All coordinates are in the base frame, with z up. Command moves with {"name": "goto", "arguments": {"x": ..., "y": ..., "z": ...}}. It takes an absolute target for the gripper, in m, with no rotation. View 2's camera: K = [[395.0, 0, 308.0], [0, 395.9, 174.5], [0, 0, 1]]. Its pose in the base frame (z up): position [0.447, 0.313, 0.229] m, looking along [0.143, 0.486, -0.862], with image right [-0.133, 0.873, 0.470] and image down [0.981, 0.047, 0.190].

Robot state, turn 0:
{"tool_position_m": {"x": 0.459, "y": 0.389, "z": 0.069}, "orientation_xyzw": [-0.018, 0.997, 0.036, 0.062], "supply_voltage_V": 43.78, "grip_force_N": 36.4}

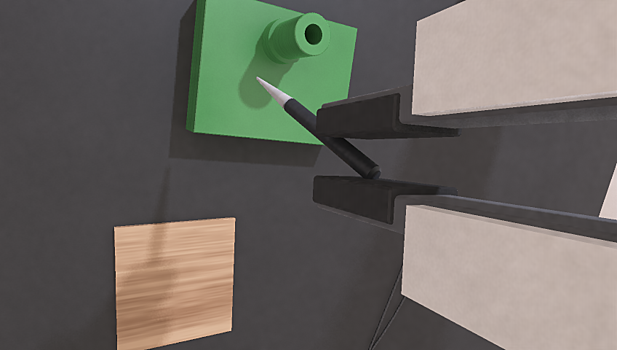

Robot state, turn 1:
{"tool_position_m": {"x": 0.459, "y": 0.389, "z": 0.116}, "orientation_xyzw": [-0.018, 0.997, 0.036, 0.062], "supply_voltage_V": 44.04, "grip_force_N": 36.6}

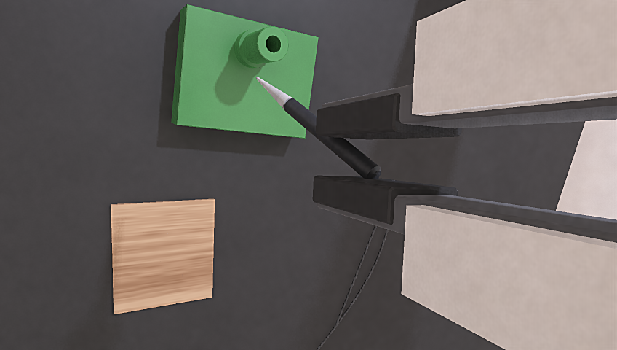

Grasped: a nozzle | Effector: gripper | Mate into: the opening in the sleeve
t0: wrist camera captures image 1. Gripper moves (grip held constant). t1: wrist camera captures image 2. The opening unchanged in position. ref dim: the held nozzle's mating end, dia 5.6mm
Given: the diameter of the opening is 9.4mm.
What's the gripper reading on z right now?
0.116
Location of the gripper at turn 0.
{"x": 0.459, "y": 0.389, "z": 0.069}
